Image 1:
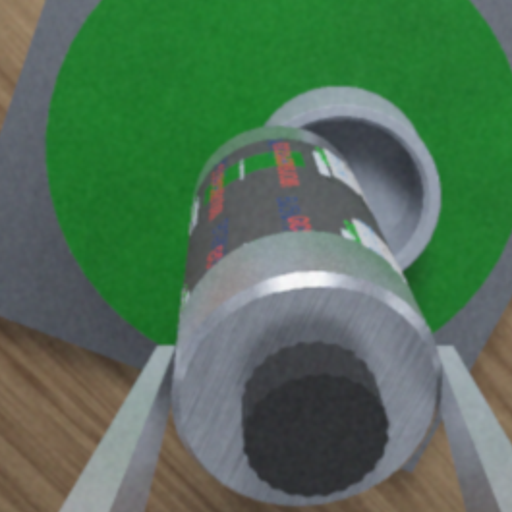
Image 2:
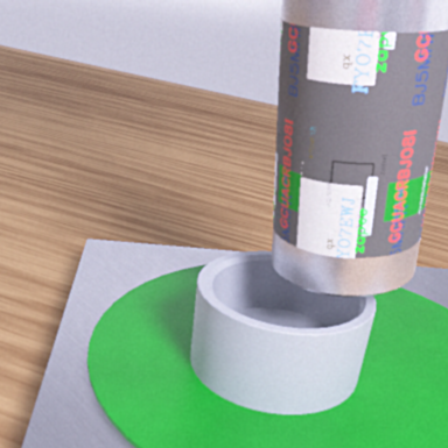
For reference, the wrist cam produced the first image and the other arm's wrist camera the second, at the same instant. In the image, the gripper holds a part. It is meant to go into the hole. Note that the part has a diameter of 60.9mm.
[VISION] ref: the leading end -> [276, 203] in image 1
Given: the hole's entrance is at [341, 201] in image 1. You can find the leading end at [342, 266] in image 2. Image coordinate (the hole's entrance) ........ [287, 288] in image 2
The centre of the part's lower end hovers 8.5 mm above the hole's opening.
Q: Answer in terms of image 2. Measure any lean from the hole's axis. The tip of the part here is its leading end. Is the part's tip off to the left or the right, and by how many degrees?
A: The right, 5.9°
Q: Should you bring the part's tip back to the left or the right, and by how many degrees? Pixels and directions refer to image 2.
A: The left, 5.9°
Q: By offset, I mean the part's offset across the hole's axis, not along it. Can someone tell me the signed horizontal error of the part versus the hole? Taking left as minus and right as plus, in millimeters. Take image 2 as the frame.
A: +21 mm
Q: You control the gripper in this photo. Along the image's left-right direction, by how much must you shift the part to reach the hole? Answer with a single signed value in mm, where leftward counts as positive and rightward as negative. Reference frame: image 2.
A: +21 mm
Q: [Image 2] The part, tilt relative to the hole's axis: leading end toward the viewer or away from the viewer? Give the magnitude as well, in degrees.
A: away, 1.8°
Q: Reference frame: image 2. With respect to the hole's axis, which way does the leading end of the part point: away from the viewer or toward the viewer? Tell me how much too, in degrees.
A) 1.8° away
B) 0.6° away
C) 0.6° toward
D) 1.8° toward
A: A
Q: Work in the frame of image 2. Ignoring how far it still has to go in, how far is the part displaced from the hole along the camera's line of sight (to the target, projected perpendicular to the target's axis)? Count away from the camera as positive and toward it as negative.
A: +13 mm
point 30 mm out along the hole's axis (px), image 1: [346, 230]
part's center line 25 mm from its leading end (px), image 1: [280, 230]
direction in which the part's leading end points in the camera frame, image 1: [-0.10, -0.31, 0.95]
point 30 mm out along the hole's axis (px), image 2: [299, 220]
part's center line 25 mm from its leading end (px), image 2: [347, 210]
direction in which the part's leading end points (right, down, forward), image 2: [-0.02, 0.84, 0.54]
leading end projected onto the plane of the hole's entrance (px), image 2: [338, 283]
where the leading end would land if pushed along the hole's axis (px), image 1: [277, 195]
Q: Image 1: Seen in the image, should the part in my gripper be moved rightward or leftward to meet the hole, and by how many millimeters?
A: Rightward, 25 mm
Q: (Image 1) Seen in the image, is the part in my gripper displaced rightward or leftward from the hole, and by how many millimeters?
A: Leftward, 25 mm
